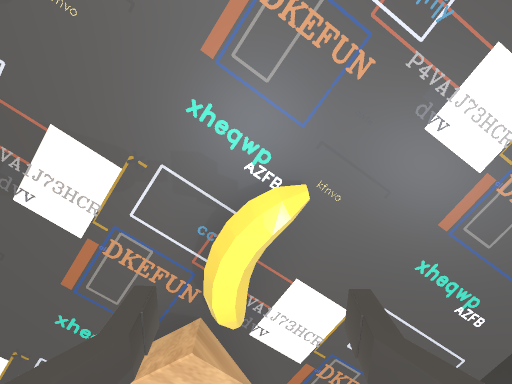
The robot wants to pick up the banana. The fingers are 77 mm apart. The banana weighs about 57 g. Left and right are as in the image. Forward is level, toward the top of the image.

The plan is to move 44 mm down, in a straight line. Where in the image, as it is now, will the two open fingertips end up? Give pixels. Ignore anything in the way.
(181, 253) and (324, 255)

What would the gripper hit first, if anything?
Nothing
